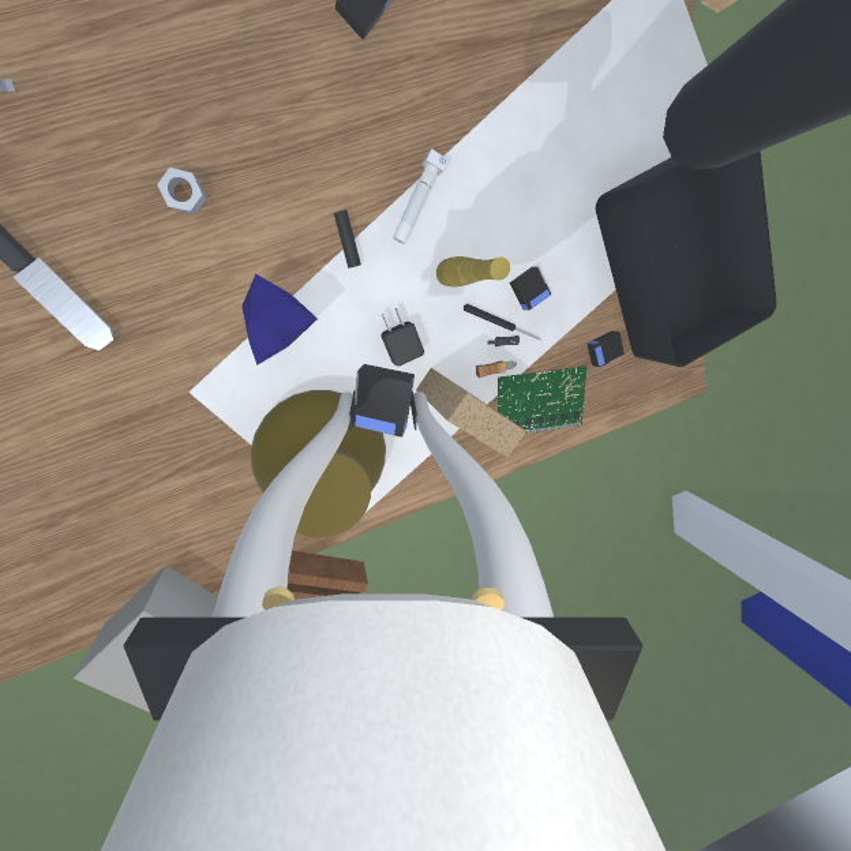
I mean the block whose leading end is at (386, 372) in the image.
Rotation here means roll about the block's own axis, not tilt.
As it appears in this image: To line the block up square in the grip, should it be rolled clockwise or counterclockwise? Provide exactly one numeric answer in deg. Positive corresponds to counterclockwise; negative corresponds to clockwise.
15

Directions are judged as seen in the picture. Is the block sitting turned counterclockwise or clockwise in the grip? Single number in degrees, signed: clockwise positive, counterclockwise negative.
15

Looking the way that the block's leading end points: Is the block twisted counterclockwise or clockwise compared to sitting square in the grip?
Counterclockwise
